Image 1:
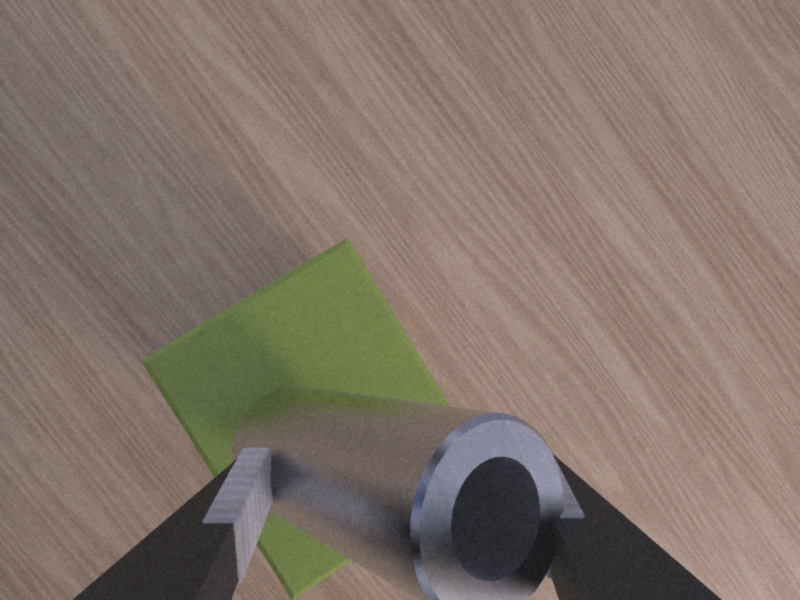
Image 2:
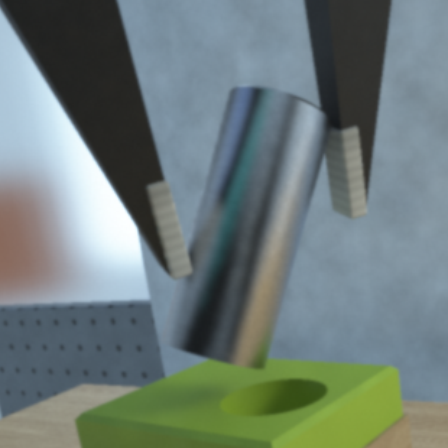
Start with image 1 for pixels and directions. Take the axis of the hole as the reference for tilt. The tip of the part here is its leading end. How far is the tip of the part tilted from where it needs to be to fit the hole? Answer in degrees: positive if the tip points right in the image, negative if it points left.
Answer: -26°
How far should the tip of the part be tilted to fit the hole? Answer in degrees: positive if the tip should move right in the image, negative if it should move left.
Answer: +26°
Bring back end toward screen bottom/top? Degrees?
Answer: Toward screen bottom, 2°
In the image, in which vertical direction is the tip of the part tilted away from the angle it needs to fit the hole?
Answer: Down
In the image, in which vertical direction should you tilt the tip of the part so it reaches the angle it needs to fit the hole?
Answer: Up
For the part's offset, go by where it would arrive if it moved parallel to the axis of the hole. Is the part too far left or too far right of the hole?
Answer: left
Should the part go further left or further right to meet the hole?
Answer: right
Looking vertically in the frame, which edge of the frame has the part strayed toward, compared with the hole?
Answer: The top edge
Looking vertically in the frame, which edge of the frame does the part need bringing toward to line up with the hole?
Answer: The bottom edge
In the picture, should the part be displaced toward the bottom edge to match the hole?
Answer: Yes
